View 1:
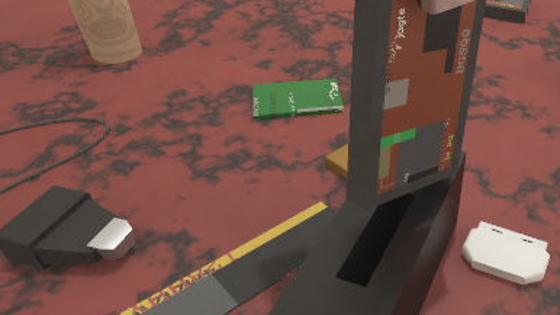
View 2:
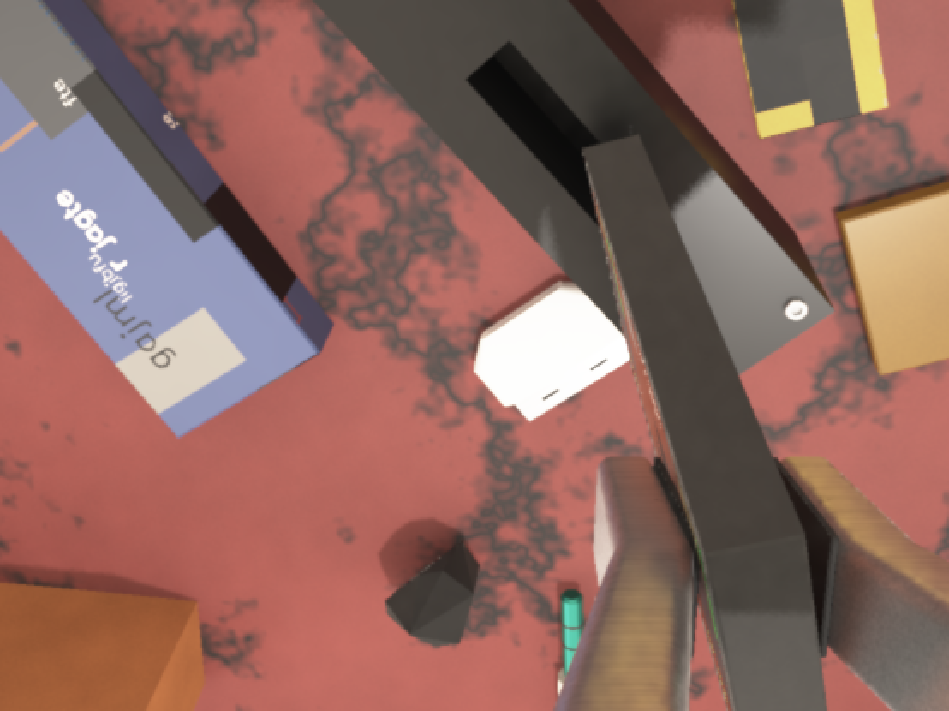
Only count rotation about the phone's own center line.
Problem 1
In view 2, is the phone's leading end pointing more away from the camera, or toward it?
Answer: away
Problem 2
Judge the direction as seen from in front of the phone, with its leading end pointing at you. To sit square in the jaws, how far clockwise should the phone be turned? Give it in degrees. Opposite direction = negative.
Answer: -15.6
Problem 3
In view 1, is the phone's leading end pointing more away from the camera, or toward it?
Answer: away
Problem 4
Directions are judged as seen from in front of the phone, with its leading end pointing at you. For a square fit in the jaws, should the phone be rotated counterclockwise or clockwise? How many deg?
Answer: 15.6° counterclockwise
